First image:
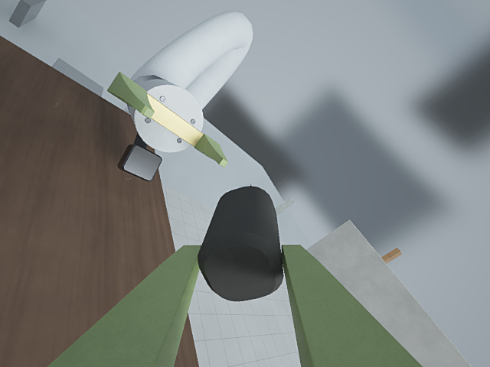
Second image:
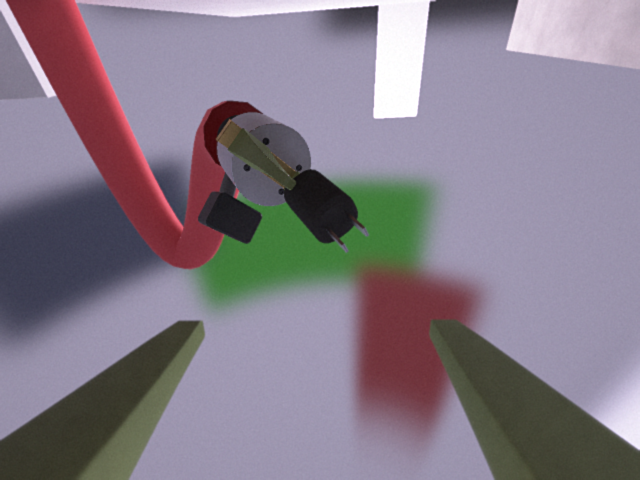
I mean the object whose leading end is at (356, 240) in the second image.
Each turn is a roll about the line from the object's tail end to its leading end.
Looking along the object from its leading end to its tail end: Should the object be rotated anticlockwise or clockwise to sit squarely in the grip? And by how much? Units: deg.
anticlockwise, 17.5°
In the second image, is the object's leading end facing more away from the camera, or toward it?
toward
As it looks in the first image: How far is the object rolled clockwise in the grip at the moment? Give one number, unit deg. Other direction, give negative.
-17.5
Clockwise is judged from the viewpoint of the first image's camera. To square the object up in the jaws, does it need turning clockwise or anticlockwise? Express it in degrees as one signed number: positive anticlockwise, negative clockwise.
-17.5
